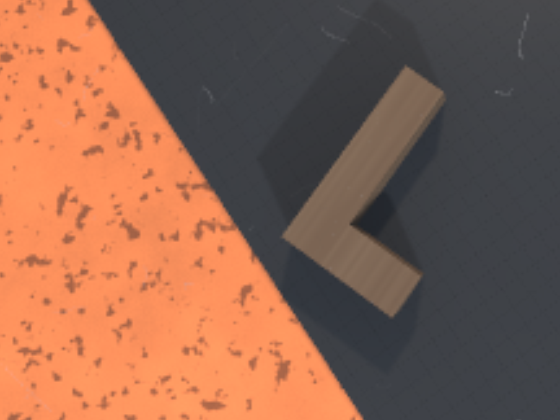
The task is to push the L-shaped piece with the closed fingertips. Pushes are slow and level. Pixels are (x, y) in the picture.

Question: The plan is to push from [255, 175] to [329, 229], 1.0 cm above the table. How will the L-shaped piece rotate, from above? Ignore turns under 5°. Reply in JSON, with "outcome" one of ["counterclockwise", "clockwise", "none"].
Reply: {"outcome": "counterclockwise"}

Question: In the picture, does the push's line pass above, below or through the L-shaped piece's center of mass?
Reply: Below it
